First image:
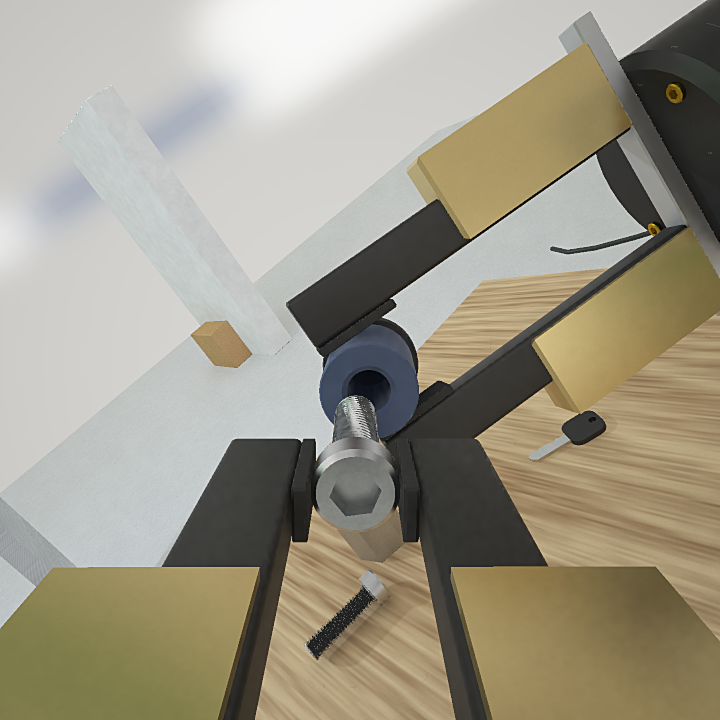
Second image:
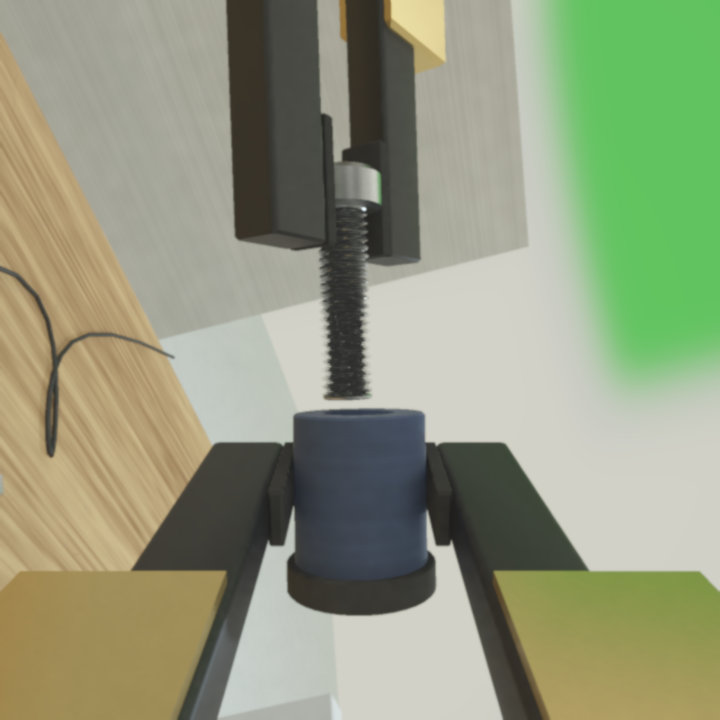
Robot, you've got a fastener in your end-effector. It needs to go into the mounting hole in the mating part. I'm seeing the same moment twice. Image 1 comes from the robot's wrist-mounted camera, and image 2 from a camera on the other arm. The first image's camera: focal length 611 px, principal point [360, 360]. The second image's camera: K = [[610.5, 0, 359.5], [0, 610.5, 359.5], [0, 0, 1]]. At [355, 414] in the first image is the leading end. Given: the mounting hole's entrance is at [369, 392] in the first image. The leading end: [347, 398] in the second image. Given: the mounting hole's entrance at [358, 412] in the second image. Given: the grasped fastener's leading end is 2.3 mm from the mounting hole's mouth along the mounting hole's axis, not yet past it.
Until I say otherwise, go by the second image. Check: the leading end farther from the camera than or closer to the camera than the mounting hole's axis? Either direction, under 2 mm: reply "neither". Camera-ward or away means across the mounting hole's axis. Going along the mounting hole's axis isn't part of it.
farther
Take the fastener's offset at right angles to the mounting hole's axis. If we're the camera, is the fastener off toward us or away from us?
away from us
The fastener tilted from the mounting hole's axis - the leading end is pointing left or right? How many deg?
1° right
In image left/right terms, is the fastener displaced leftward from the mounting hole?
Yes
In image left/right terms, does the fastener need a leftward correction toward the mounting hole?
No
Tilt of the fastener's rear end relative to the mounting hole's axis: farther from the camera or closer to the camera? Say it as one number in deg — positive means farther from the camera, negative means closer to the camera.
-2
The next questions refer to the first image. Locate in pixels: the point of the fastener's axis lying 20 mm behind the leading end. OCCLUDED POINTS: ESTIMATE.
[355, 444]
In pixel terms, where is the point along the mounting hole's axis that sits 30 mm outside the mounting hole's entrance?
[366, 436]
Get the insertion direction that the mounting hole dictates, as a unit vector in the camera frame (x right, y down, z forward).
[0.03, -0.23, 0.97]
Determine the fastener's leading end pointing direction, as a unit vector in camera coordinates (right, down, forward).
[-0.01, -0.23, 0.97]
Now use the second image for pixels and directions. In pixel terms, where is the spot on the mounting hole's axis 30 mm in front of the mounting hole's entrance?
[356, 249]
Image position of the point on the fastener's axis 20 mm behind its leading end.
[344, 294]
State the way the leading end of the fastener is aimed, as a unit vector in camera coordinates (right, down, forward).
[0.03, 1.00, 0.02]
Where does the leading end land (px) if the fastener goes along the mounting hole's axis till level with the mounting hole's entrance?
[347, 410]
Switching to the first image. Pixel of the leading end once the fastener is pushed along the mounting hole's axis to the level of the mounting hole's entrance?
[355, 411]
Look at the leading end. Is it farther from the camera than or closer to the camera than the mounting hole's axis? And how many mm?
5.0 mm farther
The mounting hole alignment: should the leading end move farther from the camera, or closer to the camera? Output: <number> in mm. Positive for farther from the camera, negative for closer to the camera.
-5.0
